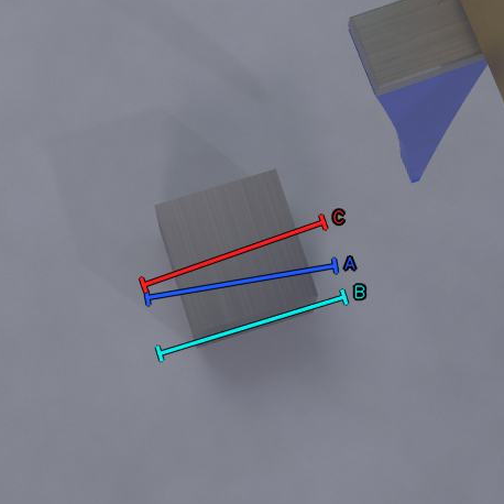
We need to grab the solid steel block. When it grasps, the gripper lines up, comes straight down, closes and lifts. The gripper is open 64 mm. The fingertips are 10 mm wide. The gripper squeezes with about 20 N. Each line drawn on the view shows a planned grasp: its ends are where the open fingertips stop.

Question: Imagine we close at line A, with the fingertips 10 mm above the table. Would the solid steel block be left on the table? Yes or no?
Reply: No
